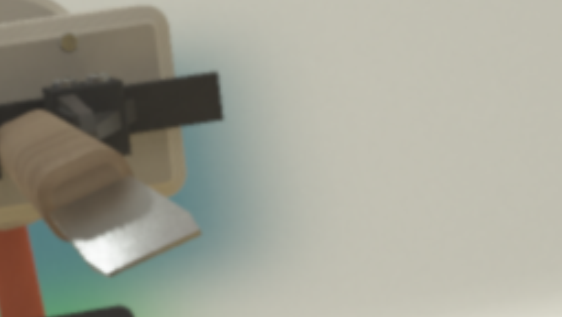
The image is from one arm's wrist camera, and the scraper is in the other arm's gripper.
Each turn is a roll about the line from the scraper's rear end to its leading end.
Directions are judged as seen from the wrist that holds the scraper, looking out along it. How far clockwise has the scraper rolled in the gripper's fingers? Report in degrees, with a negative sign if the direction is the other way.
17
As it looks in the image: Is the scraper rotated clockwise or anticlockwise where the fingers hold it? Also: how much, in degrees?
17° anticlockwise
